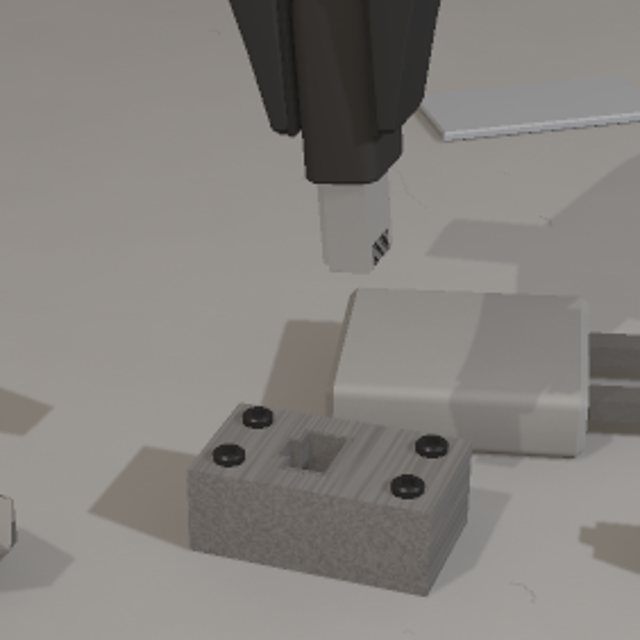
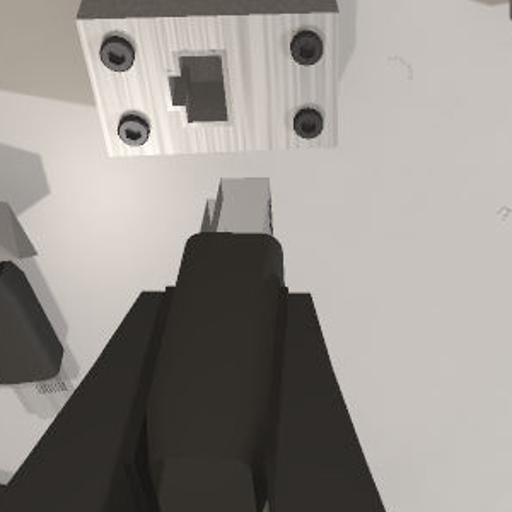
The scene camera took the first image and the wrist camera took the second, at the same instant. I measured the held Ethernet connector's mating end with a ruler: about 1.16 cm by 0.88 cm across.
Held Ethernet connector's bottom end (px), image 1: (361, 259)
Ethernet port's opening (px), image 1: (316, 452)
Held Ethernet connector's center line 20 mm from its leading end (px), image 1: (352, 136)
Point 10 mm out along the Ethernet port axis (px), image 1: (316, 400)
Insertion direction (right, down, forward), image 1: [0.06, 0.84, 0.54]
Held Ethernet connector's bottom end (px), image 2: (248, 212)
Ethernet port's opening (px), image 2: (203, 89)
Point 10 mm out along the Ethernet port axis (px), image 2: (202, 119)
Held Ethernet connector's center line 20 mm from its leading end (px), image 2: (234, 307)
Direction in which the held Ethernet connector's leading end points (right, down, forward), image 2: [0.00, -0.72, 0.70]
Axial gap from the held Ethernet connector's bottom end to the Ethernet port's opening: 36.3 mm
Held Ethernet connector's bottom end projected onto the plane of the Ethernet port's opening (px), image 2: (244, 86)
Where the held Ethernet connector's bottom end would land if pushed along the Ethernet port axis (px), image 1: (357, 458)
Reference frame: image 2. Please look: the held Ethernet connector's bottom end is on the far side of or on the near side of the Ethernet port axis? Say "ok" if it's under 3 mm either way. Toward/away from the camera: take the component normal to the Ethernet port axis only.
ok
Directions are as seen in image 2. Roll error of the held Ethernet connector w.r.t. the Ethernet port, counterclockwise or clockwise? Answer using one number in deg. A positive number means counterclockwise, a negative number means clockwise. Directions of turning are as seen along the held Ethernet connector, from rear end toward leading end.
0
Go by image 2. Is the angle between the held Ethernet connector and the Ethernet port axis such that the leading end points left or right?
Right
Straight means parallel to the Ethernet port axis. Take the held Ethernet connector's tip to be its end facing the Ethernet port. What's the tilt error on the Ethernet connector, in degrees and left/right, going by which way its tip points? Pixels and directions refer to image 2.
6° right
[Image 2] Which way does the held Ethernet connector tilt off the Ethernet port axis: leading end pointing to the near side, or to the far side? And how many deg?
1° to the far side
